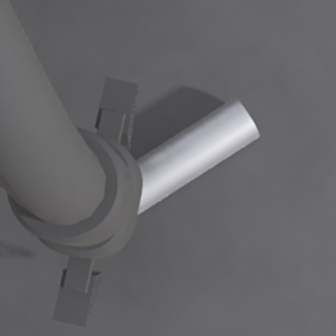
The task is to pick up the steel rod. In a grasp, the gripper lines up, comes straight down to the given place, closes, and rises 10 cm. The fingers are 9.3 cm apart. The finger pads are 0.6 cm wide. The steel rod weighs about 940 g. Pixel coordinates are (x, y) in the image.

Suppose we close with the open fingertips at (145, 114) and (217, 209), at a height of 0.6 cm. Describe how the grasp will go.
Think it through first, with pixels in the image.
Way in: clear.
The fingers overlap it by 3.0 cm from their tips.
Width at the pads: 3.5 cm
Once gripped, the pads press on it head-on.
Weight: about 940 g
Center of mass: (179, 160), 0.1 cm horizontally from the middle of where it's gripped
The pads can hold that.
Answer: It's held firmly, and lifts cleanly.
